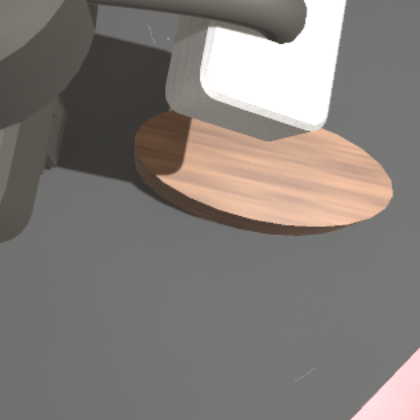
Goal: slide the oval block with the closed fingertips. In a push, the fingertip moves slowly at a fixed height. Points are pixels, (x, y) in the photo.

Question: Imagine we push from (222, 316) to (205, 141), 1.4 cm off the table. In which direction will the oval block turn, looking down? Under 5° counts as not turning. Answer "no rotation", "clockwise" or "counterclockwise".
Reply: clockwise
